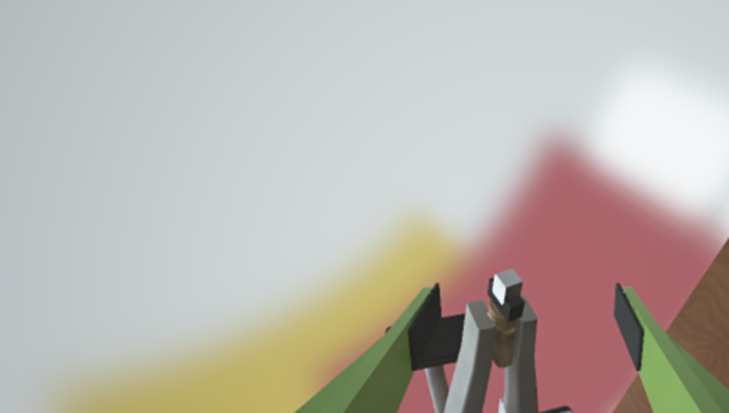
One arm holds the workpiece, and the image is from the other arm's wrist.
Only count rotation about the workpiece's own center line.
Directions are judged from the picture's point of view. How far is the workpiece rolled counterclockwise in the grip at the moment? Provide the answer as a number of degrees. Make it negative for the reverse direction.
+12
